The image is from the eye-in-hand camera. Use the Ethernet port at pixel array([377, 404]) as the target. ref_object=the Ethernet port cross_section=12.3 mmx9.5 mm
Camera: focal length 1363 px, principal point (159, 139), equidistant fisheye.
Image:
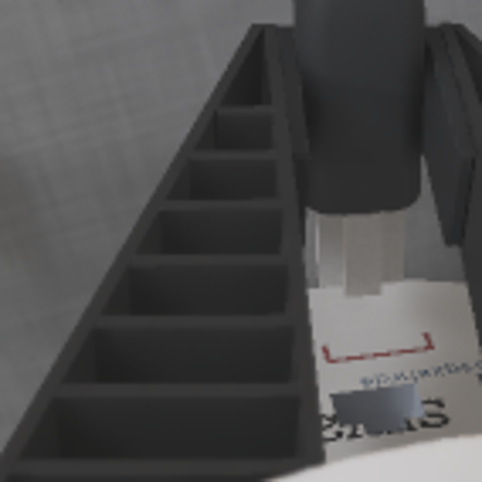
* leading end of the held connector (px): (359, 270)
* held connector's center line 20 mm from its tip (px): (359, 156)
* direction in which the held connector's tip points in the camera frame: [0.09, 0.79, 0.60]
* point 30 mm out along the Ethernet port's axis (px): (380, 223)
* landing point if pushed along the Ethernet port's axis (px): (358, 356)
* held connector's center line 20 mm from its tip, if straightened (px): (358, 144)

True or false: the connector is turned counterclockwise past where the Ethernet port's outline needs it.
False

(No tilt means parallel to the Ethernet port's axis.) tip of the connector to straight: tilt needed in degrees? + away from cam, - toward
-8°

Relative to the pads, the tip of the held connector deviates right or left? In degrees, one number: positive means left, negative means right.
-4

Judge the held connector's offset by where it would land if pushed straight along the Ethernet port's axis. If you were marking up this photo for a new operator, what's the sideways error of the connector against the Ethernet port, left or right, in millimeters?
Left, 2.8 mm

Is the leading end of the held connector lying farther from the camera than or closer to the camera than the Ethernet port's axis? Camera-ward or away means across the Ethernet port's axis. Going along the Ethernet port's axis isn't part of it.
farther

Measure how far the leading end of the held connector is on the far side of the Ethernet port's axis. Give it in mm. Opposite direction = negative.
+10.7
